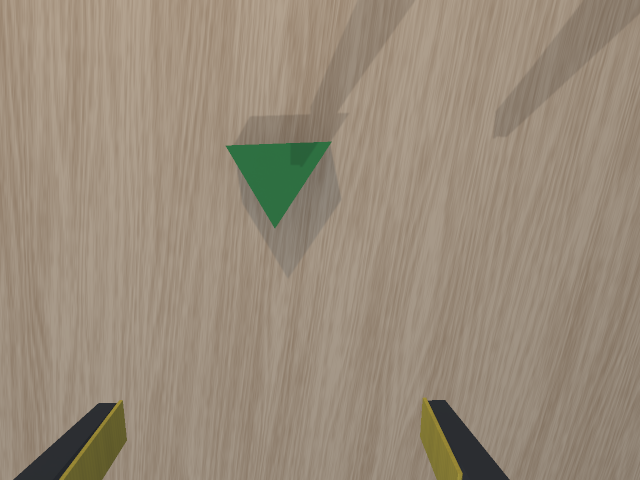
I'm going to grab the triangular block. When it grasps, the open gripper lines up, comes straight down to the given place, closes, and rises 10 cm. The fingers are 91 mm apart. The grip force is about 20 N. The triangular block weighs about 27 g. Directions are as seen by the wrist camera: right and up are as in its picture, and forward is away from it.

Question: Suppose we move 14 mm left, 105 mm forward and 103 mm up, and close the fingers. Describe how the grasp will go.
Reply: It's held firmly, and lifts cleanly.

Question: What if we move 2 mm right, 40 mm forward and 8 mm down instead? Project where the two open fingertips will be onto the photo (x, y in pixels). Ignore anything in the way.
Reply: (178, 395) and (402, 394)
